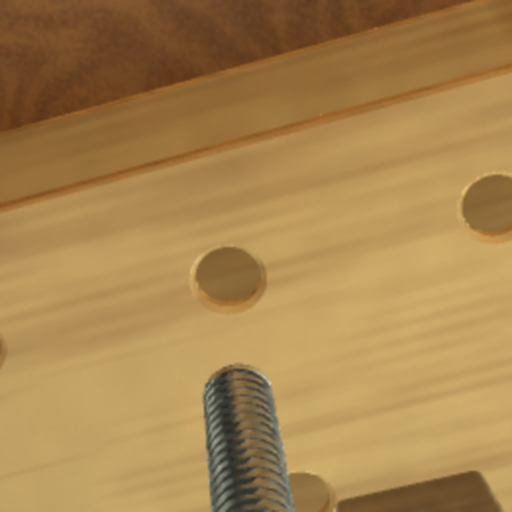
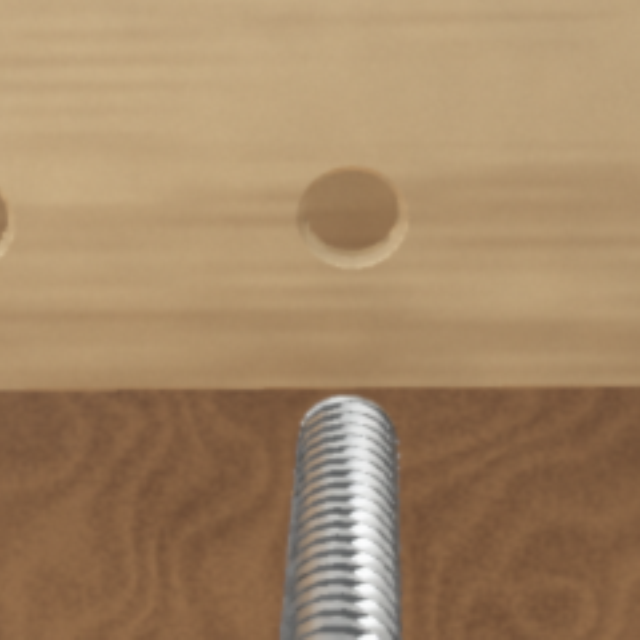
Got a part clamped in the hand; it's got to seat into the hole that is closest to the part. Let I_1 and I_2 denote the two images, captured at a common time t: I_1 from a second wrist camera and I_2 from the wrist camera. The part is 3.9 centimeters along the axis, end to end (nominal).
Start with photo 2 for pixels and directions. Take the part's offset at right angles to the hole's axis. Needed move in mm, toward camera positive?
2.4 mm
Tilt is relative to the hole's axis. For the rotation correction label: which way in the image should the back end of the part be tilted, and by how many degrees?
Right, 3.0°
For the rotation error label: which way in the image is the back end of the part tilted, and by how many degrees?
Left, 3.0°
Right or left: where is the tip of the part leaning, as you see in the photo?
right
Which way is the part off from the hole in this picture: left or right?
left
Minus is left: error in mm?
-1.3 mm
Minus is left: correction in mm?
1.3 mm
